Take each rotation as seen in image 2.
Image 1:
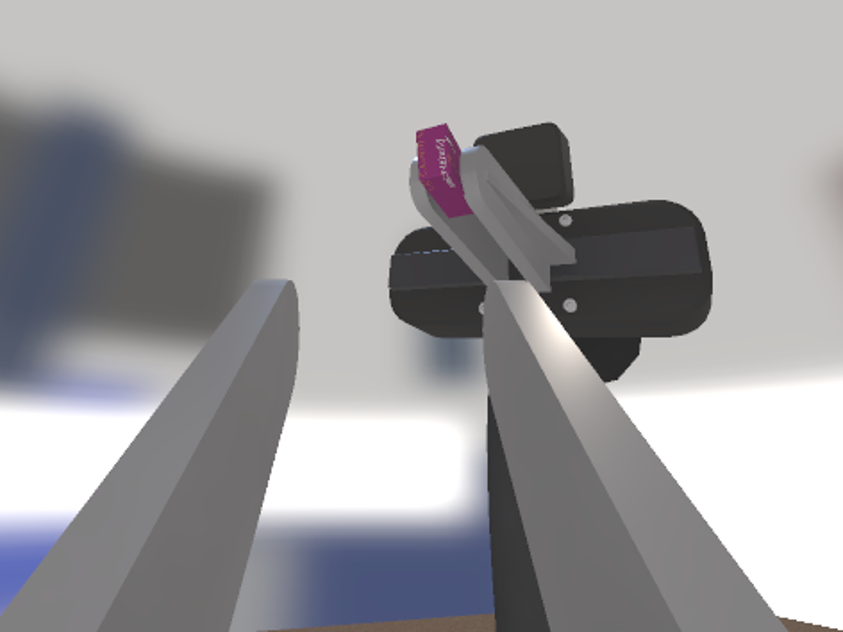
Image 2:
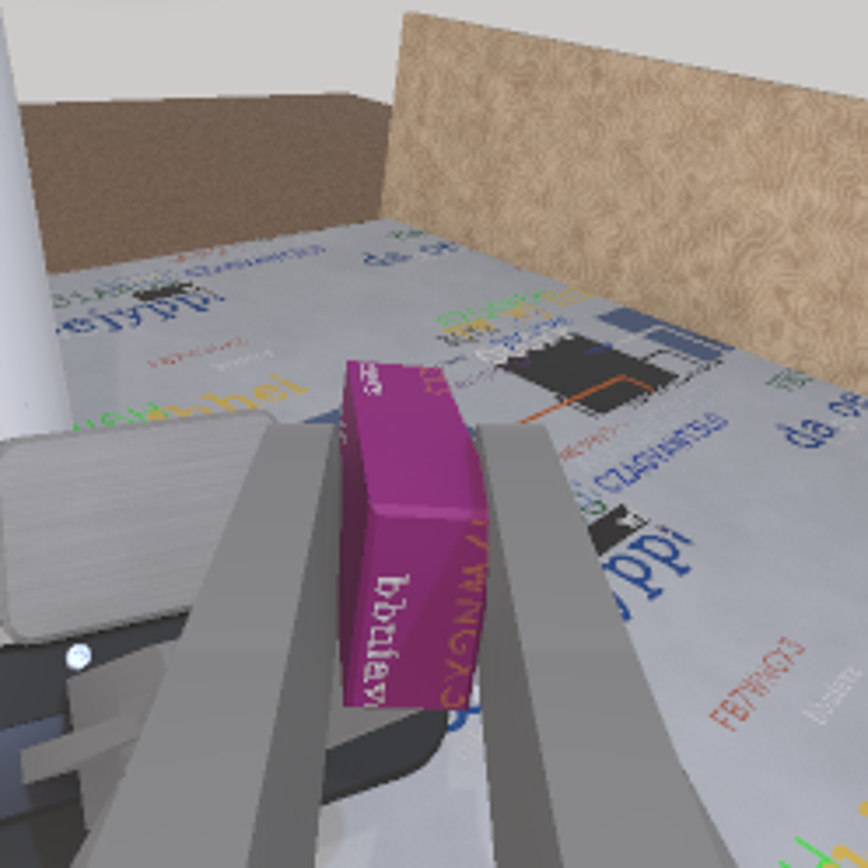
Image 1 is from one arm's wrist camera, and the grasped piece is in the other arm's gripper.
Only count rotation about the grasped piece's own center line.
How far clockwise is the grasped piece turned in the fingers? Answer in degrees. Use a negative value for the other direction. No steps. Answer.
7.0

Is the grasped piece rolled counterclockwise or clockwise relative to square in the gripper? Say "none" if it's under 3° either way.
Clockwise

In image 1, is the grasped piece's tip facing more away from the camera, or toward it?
Toward
